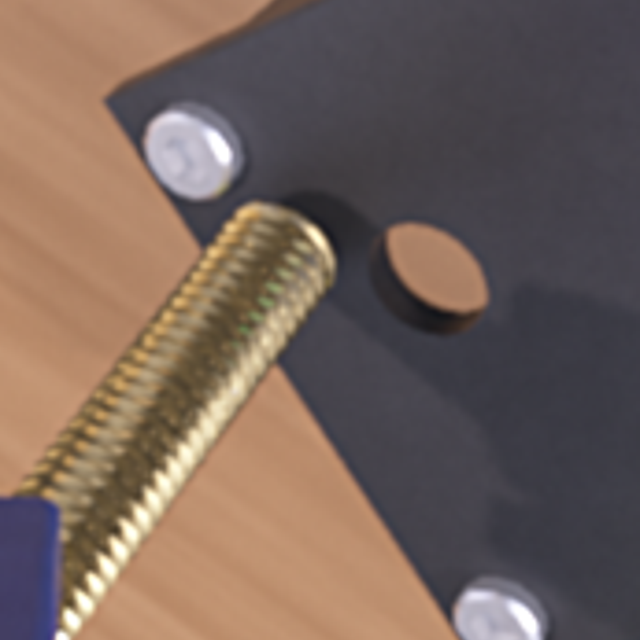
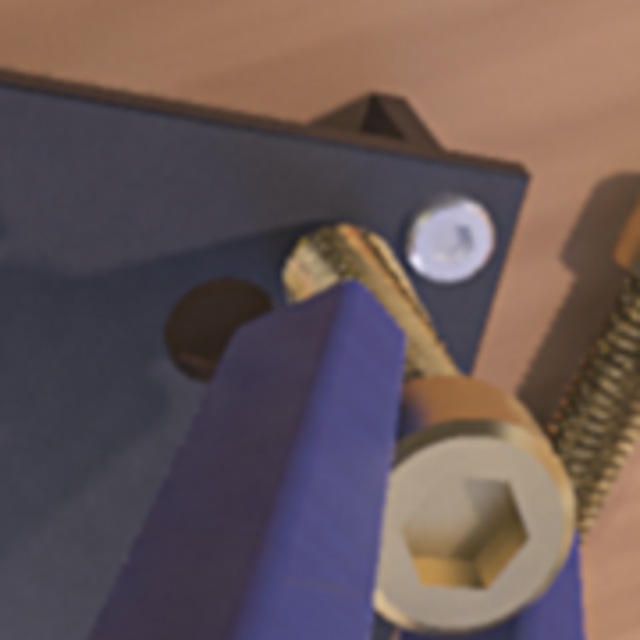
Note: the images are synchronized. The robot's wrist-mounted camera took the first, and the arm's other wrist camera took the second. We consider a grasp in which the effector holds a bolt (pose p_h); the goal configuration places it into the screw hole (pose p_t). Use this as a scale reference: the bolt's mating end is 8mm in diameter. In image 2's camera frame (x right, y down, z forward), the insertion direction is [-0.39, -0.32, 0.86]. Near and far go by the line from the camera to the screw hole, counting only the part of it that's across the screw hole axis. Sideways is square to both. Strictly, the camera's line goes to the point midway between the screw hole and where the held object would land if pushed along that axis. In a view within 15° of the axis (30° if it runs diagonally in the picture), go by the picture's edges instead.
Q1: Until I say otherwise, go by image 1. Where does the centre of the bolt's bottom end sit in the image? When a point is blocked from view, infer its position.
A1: (283, 248)
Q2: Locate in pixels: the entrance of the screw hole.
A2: (426, 281)
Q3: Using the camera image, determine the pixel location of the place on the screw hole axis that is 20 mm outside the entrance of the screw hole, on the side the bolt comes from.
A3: (284, 455)
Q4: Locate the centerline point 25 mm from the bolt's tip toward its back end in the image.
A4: (85, 509)
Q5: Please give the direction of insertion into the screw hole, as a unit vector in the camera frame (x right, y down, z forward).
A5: [0.43, -0.52, 0.74]
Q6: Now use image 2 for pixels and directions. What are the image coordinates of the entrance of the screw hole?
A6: (223, 331)
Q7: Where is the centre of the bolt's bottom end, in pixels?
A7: (338, 275)
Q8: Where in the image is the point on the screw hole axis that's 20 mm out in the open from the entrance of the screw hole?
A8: (277, 456)
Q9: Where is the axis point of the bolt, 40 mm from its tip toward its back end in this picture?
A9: (439, 479)
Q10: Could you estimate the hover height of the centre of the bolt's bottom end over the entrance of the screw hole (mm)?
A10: 3 mm
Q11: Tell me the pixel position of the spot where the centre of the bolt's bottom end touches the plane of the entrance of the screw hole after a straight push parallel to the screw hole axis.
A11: (331, 262)
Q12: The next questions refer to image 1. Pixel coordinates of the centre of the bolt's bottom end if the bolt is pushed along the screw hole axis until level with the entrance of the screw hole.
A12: (302, 228)
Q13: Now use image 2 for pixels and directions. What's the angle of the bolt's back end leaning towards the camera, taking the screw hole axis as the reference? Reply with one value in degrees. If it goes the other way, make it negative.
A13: 8
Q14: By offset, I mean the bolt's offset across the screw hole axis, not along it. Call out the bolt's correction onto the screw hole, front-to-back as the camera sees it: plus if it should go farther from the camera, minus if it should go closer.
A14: +1 mm
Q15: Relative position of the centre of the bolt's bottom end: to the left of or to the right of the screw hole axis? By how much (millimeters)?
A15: right, 9 mm
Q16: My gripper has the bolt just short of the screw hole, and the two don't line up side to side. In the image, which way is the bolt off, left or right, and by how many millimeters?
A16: Right, 9 mm
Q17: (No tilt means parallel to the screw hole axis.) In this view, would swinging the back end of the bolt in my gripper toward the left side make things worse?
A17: Yes
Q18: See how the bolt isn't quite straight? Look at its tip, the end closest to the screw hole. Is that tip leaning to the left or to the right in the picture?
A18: Right
